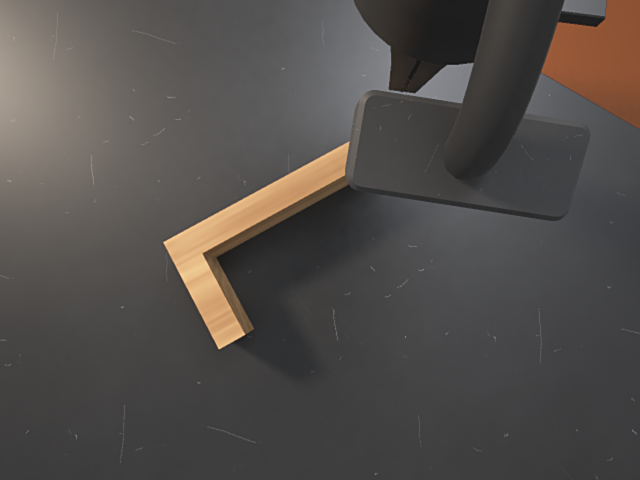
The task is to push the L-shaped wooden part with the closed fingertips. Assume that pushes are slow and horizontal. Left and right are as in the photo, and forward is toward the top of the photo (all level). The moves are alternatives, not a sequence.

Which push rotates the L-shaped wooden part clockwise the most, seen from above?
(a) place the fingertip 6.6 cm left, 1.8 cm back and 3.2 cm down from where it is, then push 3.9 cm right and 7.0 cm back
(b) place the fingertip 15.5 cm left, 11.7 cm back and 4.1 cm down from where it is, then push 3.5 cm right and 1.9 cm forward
(a)

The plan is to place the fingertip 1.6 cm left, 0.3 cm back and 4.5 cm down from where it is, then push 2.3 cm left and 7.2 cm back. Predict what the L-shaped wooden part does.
It slides, and turns clockwise by about 35° (seen from above).

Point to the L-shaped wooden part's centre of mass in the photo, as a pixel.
(270, 223)

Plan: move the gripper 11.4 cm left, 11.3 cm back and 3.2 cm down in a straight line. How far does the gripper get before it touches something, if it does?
About 10.2 cm

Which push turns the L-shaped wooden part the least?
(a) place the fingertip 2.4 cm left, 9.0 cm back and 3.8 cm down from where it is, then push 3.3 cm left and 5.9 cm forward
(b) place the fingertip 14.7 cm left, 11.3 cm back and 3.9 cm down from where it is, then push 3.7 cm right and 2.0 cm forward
(b)

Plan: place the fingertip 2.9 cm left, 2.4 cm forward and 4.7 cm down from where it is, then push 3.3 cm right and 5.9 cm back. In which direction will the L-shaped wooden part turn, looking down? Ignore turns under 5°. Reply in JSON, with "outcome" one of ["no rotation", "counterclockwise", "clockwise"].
{"outcome": "clockwise"}

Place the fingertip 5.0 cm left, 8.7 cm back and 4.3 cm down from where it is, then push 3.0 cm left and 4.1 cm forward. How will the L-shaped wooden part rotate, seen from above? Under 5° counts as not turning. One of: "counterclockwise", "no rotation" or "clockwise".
counterclockwise

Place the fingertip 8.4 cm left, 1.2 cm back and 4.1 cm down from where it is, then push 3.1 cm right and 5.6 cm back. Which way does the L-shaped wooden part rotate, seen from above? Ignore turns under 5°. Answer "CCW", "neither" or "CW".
CW

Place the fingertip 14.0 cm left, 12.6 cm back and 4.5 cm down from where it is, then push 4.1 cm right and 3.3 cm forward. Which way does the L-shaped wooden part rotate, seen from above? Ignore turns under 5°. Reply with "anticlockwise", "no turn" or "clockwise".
no turn

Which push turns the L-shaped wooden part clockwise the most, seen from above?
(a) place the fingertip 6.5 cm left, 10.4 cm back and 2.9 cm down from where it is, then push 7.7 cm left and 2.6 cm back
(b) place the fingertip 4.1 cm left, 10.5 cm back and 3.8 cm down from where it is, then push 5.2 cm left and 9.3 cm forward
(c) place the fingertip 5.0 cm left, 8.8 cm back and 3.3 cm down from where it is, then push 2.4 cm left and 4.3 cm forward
(a)

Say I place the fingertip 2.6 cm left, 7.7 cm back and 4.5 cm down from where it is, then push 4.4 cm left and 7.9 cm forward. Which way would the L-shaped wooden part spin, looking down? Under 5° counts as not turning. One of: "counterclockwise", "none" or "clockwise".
counterclockwise
